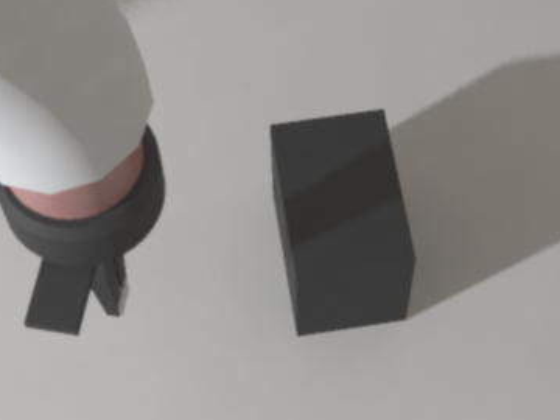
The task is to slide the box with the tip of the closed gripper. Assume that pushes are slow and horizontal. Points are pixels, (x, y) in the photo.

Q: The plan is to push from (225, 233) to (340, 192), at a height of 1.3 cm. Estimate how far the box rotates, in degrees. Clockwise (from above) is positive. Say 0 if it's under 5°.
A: 43
